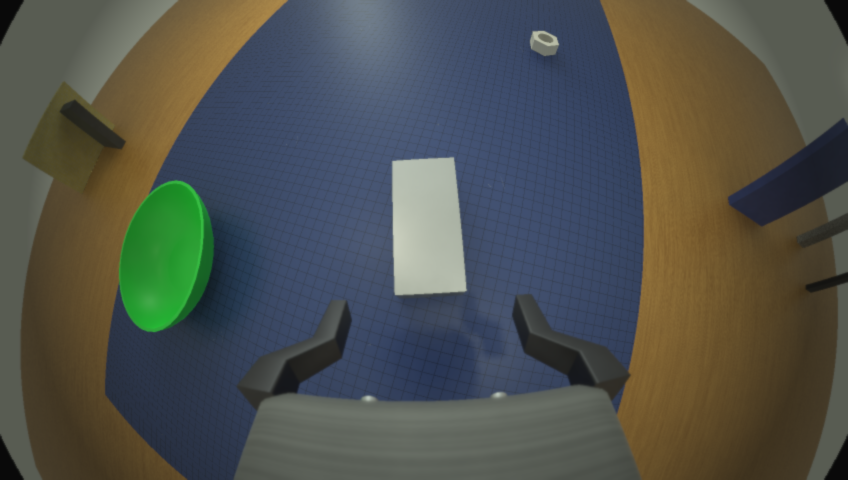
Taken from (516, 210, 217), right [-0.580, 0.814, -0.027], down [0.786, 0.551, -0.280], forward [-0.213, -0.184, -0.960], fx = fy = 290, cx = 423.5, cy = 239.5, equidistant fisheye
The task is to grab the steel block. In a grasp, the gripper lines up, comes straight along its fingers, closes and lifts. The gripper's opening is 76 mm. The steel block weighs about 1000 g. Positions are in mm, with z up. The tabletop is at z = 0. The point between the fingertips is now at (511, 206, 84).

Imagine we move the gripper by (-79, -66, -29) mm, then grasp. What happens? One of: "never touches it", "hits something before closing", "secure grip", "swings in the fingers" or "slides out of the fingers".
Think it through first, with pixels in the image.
Open fingertips: (362, 154) and (476, 150)
Their height above the table: 55 mm
Way in: clear.
Between the pads: nothing. They close 32 mm to the side of it.
Answer: never touches it
